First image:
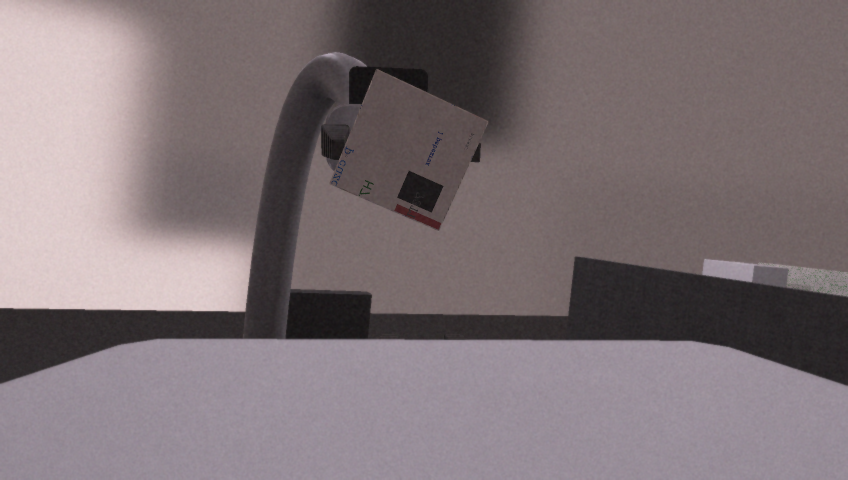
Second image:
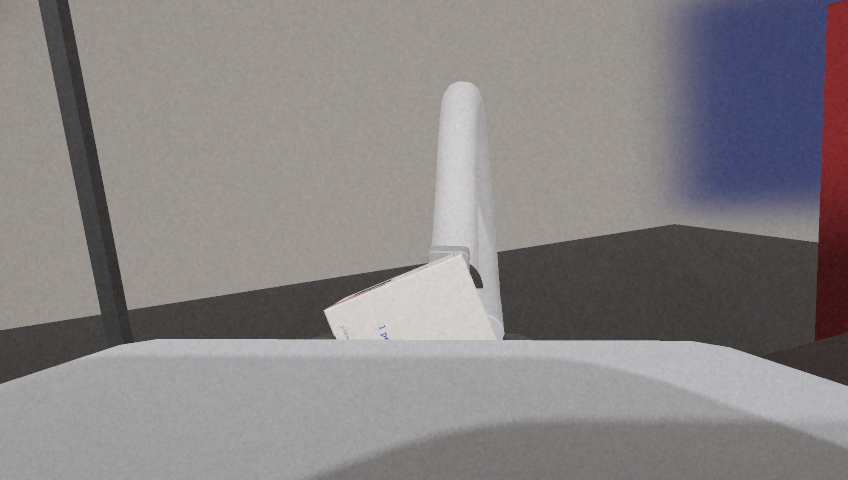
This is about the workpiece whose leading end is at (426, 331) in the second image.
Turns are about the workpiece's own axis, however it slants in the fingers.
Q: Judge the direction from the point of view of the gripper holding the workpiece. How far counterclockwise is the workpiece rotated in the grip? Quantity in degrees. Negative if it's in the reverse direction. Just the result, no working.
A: +23

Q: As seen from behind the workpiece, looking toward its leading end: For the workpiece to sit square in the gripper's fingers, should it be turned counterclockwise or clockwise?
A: Clockwise

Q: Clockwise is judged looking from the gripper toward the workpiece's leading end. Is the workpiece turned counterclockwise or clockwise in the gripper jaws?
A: Counterclockwise

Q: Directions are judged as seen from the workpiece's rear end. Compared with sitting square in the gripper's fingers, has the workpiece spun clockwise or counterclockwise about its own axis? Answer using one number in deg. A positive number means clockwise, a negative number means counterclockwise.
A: -23

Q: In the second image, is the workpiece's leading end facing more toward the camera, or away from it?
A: Away
